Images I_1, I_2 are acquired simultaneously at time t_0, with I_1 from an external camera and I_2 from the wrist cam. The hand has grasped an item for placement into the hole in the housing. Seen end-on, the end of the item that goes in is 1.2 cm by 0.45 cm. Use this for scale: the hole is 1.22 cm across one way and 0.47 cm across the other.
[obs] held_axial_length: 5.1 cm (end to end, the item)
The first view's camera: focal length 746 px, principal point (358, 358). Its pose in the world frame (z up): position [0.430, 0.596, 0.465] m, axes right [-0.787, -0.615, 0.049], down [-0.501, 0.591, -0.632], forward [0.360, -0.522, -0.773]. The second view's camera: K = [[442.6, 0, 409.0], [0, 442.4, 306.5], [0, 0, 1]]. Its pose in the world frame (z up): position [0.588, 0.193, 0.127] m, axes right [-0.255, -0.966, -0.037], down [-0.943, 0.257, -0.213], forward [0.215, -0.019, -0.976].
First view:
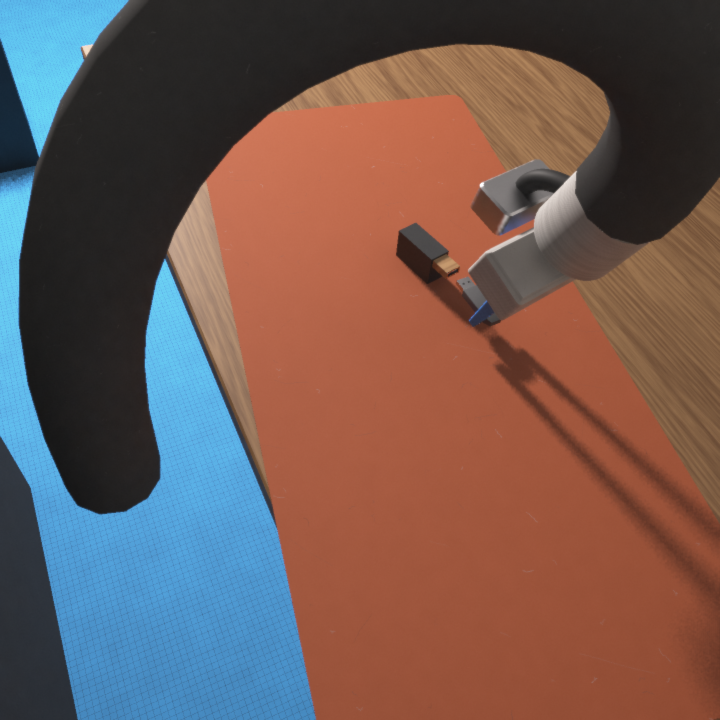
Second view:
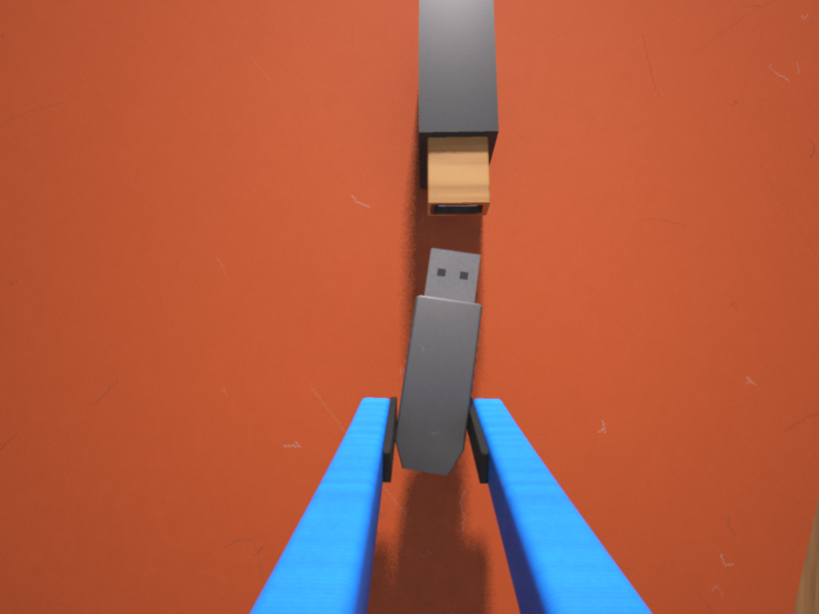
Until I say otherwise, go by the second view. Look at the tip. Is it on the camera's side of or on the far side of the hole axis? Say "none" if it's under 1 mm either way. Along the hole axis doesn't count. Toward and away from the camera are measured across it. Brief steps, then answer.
The second view: tip at (455, 253), hole at (457, 209)
The first view: tip at (461, 280), hole at (452, 272)
Let g be the gap along the axis, d the offset away from the second view's camera, and s the offset to the right in the second view
s ≈ -0.9 mm
In the second view it looks 10.4 mm out along the axis: 0.91 g + 0.42 d = 10.4
In the first view it looks -0.3 mm across the axis (down is positive): 0.57 d - 0.82 s = -0.3
Solving: g = 12.3 mm, d = -1.8 mm
Answer: camera's side
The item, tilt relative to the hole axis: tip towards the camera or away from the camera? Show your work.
If it were straight, the item would be seen about 71° from end-on
It's seen about 74° from end-on
Its back end leans 74 - 71 = 3° away from the camera, so its tip points towards the camera
Answer: towards
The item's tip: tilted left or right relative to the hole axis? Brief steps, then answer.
Tip at (455, 253)
50 mm back along its center line: (425, 466)
If it were straight, that would be at (458, 472)
The difference has a component of 33.3 px left
At about 4.53 px/mm, that's 33.3 / 4.53 = 7.4 mm
Its back end leans asin(7.4 / 50) = 9° that way, so its tip points right
Answer: right
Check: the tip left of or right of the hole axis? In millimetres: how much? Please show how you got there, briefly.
Tip at (455, 253), hole at (457, 209)
Gap along the axis ≈ 12.2 mm
Pushed straight in, it lands at (454, 206)
Its miss has a component of 3.4 px left
Scale that way ≈ 4.04 px/mm
Offset = 3.4 / 4.04 = 0.8 mm
Answer: left, 0.8 mm
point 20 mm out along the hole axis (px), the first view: (468, 286)
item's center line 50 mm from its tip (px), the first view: (495, 322)
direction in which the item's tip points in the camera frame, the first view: [-0.47, -0.73, 0.49]
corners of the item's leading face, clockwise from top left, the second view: (430, 247), (481, 254), (478, 259), (430, 252)
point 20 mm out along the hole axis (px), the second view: (459, 286)
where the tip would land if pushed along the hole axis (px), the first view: (452, 271)
